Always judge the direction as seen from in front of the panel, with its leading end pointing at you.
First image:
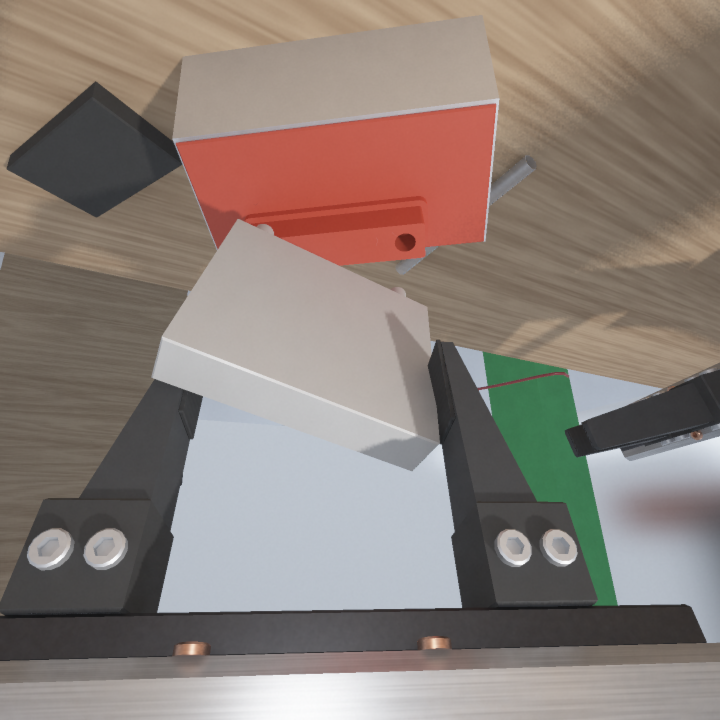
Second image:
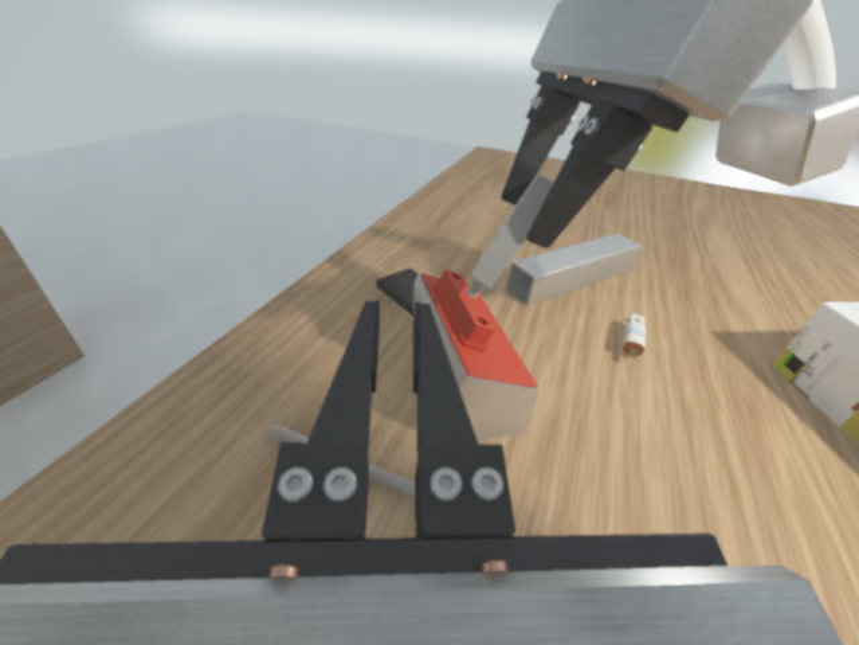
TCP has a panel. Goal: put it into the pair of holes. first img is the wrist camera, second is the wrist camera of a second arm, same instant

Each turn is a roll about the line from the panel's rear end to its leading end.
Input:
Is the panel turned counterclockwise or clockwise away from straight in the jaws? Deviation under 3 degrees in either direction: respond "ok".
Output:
counterclockwise
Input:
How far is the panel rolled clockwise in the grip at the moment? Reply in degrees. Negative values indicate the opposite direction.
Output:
-21
